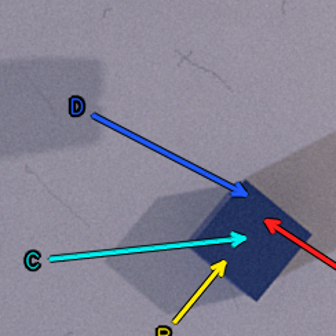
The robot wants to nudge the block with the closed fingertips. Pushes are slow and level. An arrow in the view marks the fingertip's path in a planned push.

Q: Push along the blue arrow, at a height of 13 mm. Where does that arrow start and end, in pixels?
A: From [93, 115] to [245, 194]

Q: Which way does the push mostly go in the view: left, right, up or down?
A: right

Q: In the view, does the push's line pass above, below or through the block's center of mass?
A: Above it

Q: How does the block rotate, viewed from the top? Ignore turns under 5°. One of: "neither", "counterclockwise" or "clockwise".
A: clockwise
